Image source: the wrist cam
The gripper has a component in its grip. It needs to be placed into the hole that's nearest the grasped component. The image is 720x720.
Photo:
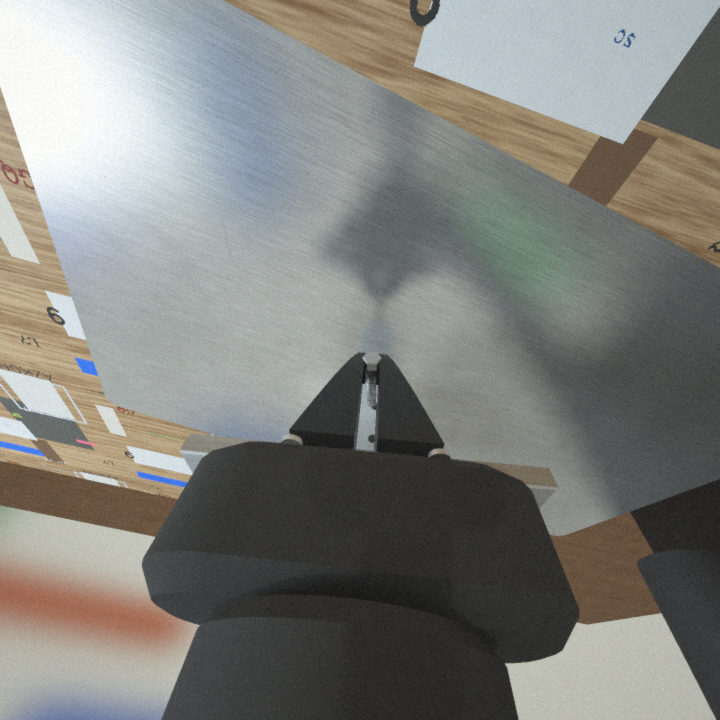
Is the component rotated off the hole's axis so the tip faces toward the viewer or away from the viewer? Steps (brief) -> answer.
If it were straight, the component would be seen about 41° from end-on
It's seen about 32° from end-on
Its tail end leans 41 - 32 = 9° toward the viewer, so its tip points away from the viewer
Final answer: away
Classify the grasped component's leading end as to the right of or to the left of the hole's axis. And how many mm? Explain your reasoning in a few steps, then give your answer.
Tip at [371, 404], hole at [375, 406]
Gap along the axis ≈ 7.7 mm
Pushed straight in, it lands at [372, 414]
Its miss has a component of 3.5 px to the left
Scale that way ≈ 2.07 px/mm
Offset = 3.5 / 2.07 = 1.7 mm
Final answer: left, 1.7 mm
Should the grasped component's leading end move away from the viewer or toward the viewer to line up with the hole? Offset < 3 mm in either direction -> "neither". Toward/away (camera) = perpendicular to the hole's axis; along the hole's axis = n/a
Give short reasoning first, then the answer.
Tip at [371, 404], hole at [375, 406]
Gap along the axis ≈ 7.7 mm
Pushed straight in, it lands at [372, 414]
Its miss has a component of 8.2 px toward the viewer
Scale that way ≈ 1.61 px/mm
Offset = 8.2 / 1.61 = 5.1 mm
Final answer: away
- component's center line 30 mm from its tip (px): [372, 361]
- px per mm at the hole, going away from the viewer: 1.6
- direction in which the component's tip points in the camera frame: [0.03, 0.66, 0.75]
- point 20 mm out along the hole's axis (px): [374, 376]
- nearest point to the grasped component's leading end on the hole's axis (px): [375, 395]
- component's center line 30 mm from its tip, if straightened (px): [369, 353]
